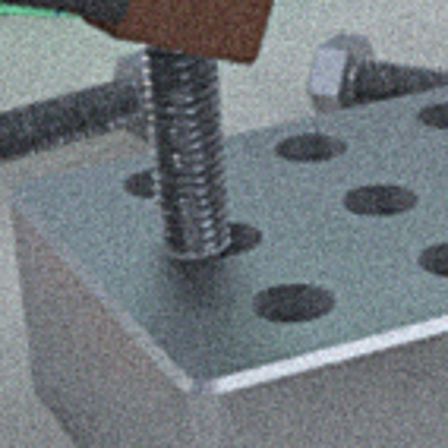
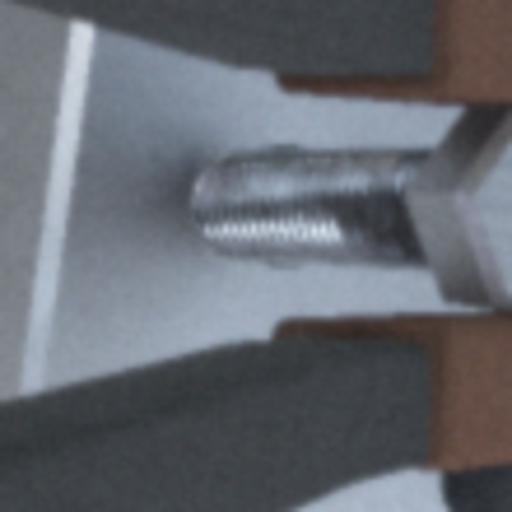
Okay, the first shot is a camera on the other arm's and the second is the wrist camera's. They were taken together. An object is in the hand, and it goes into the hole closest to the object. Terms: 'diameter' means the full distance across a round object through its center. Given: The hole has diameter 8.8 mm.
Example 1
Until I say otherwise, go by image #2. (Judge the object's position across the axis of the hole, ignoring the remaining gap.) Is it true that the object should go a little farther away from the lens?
Yes

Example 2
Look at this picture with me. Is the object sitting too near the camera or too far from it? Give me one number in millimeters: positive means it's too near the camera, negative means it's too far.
+3.5 mm

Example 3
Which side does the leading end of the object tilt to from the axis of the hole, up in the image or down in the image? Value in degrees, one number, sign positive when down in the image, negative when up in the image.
0

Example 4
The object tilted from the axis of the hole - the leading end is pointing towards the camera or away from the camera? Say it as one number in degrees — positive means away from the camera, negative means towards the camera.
0

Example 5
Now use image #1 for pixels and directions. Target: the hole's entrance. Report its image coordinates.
(222, 238)

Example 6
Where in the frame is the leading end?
(194, 243)

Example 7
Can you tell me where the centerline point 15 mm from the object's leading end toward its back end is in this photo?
(184, 112)

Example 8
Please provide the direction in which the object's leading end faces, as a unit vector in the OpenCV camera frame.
[0.05, 0.85, 0.53]

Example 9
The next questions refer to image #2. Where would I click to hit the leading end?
(243, 205)

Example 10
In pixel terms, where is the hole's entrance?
(285, 206)

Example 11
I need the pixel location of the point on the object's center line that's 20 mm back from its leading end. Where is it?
(400, 208)

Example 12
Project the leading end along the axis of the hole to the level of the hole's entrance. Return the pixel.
(239, 205)

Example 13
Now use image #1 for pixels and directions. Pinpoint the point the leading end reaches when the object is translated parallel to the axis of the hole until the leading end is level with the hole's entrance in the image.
(194, 247)
